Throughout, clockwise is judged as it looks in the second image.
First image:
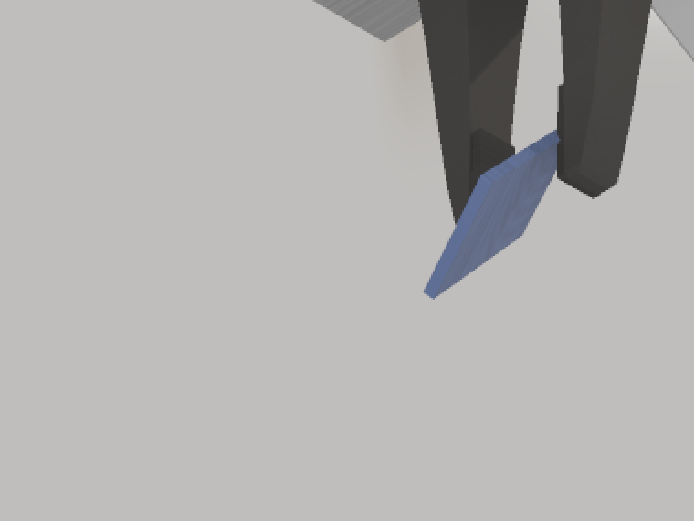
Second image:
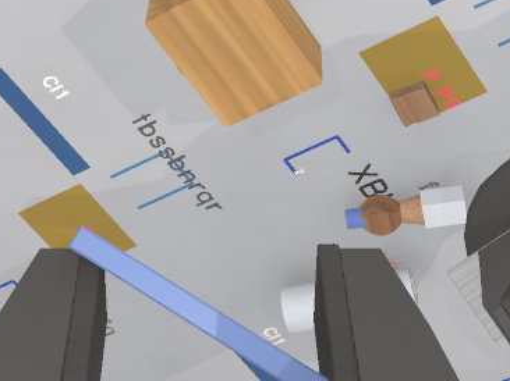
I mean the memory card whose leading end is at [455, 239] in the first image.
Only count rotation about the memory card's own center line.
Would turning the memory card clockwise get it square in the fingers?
No
